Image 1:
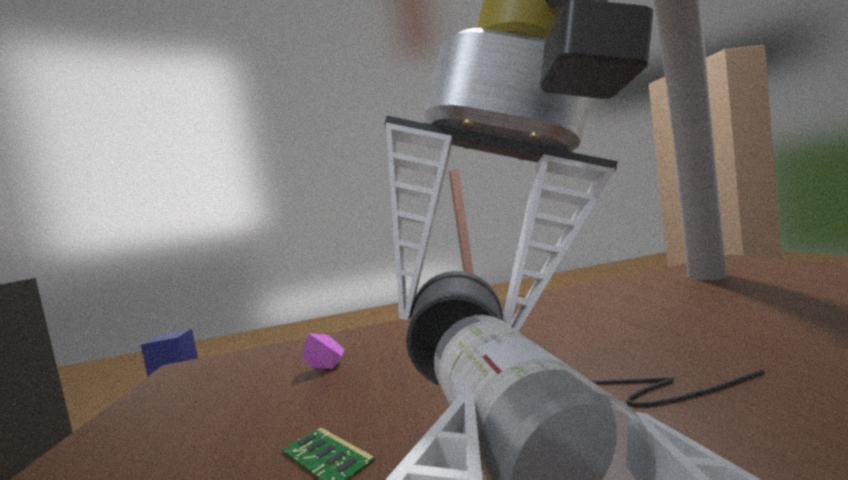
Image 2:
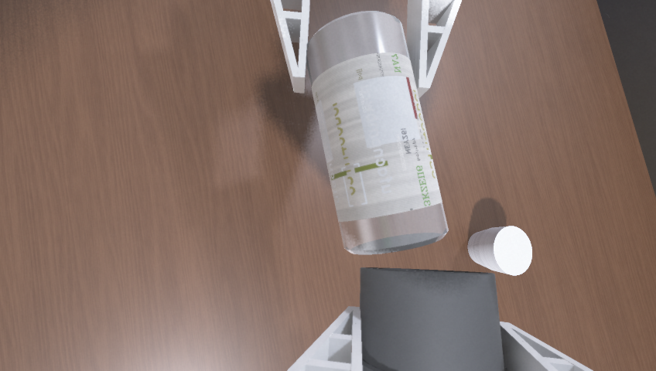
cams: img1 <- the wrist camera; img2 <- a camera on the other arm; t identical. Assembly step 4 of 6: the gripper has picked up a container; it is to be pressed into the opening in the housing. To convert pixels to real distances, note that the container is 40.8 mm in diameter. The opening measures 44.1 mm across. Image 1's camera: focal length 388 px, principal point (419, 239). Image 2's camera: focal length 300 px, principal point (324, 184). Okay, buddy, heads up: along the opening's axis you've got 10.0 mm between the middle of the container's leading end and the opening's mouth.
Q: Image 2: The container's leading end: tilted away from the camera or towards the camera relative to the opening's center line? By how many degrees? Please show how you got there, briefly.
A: If it were straight, the container would be seen about 94° from end-on
It's seen about 81° from end-on
Its tail end leans 94 - 81 = 13° towards the camera, so its leading end points away from the camera
Final answer: 13° away

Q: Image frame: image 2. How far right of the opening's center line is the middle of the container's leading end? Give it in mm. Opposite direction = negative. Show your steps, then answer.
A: Leading end at (395, 242), opening at (423, 270)
Gap along the axis ≈ 10.0 mm
Pushed straight in, it lands at (395, 268)
Its miss has a component of 27.5 px left
Scale that way ≈ 2.7 px/mm
Offset = 27.5 / 2.7 = 10.2 mm
Final answer: -10.2

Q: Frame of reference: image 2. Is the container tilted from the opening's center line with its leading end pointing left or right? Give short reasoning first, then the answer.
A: Leading end at (395, 242)
50 mm back along its center line: (369, 120)
If it were straight, that would be at (392, 126)
The difference has a component of 21.3 px left
At about 2.41 px/mm, that's 21.3 / 2.41 = 8.8 mm
Its tail end leans asin(8.8 / 50) = 10° that way, so its leading end points right
Final answer: right

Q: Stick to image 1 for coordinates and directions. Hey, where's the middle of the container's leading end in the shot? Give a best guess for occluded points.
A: (477, 359)

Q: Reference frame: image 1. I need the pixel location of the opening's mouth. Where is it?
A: (455, 343)

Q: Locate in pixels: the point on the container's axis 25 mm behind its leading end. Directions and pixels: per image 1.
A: (497, 380)

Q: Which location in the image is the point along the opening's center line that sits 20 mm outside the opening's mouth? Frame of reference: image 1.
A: (455, 364)

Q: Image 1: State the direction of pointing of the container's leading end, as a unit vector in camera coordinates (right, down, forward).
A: [-0.15, -0.03, 0.99]

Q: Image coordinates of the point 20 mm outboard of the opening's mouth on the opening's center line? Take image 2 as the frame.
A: (421, 218)

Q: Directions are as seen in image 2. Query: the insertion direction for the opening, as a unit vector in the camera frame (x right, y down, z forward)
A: [-0.04, 0.97, -0.25]

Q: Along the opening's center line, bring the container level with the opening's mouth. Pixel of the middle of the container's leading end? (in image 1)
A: (476, 348)
